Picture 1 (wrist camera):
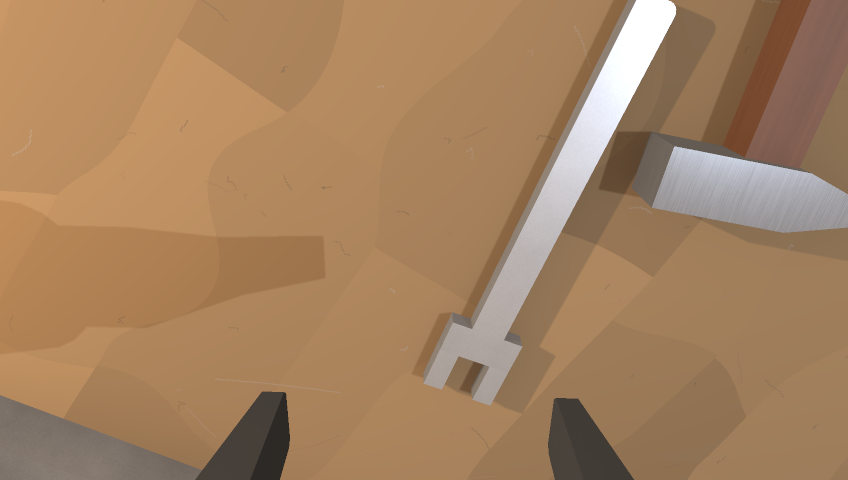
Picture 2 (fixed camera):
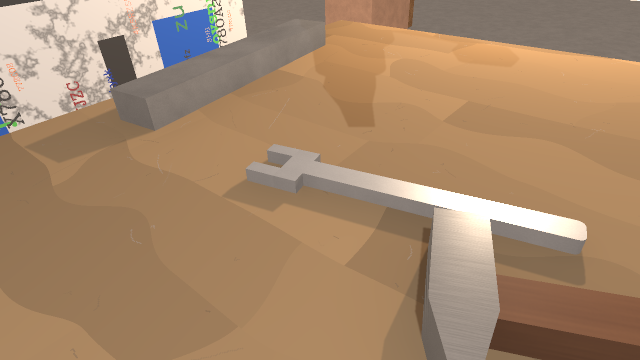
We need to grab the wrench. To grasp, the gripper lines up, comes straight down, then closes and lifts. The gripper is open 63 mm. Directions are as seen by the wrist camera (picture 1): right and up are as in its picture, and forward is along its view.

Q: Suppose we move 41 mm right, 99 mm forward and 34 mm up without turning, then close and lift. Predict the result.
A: It's held firmly, and lifts cleanly.
